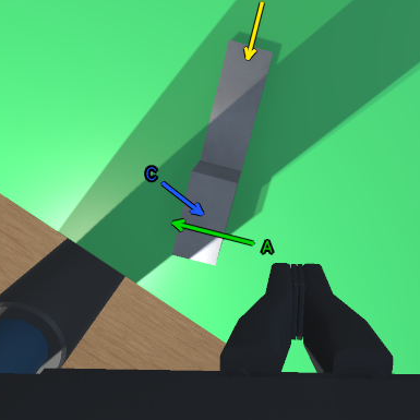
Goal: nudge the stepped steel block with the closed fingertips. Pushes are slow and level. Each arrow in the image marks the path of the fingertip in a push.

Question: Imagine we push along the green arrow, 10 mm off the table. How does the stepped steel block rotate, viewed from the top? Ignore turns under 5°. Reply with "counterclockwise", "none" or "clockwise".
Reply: clockwise
